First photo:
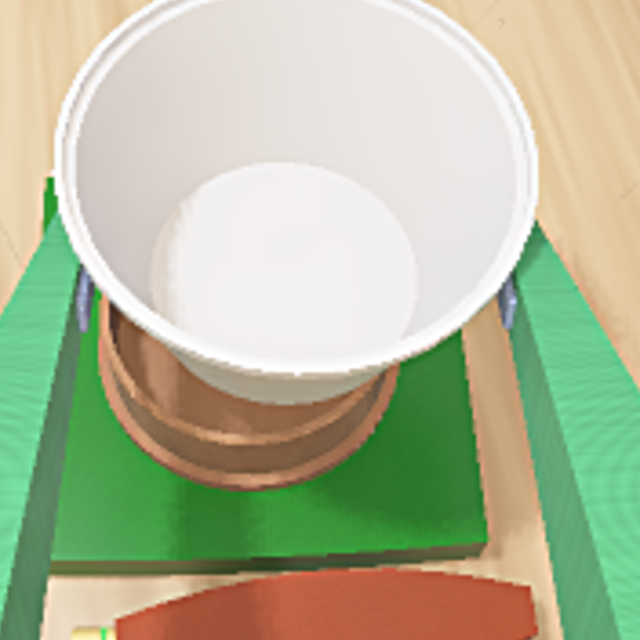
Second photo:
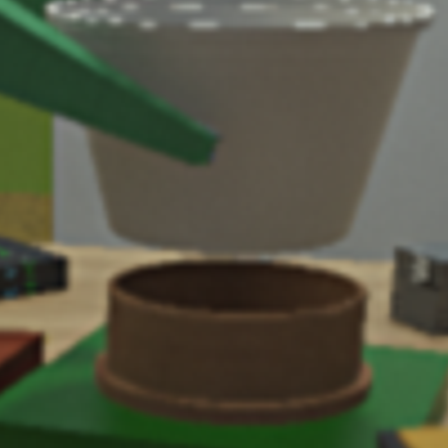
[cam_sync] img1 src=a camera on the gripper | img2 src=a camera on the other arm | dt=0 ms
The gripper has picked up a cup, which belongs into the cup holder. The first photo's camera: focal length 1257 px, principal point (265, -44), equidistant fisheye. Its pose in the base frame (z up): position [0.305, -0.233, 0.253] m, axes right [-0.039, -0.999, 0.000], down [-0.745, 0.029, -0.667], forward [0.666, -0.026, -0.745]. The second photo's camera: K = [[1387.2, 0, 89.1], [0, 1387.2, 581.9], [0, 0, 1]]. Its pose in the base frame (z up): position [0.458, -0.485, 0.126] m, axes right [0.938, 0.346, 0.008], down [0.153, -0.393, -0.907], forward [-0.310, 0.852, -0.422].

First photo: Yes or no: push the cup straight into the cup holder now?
No. Tilt the cup's rear end 2° left, pivoting on its bottom. Move the cup 0.006 m left. Then guide it straight in.
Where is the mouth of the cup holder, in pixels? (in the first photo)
(248, 305)
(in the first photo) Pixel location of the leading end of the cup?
(284, 276)
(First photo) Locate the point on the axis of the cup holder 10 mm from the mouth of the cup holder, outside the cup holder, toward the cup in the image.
(247, 278)
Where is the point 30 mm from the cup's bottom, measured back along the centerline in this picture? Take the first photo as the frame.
(295, 174)
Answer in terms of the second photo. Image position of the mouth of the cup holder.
(237, 284)
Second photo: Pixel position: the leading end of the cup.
(228, 226)
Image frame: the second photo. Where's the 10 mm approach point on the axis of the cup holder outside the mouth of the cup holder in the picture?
(239, 229)
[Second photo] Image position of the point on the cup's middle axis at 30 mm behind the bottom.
(236, 47)
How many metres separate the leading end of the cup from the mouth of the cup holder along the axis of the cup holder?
0.012 m
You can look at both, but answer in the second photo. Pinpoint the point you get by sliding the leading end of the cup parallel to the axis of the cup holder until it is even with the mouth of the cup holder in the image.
(225, 290)
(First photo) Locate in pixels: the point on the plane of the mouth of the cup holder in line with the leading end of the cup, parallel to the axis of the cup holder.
(283, 308)
